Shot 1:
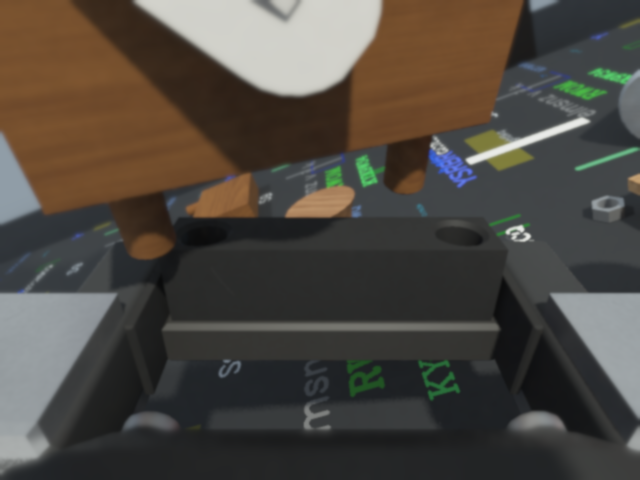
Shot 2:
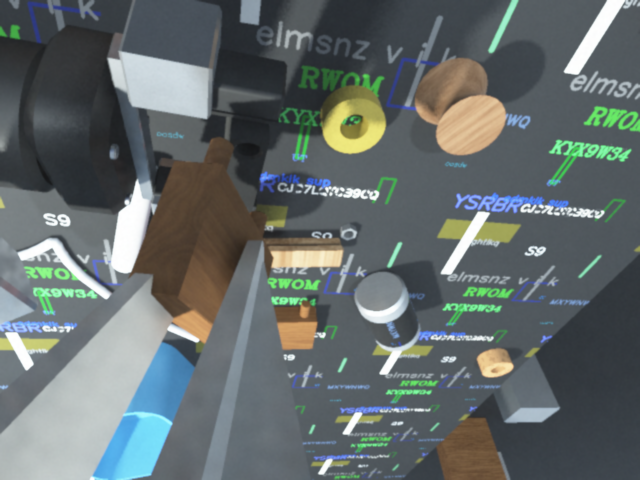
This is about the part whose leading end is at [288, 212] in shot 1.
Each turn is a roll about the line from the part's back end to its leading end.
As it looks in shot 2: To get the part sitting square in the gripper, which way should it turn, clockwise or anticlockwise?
Clockwise
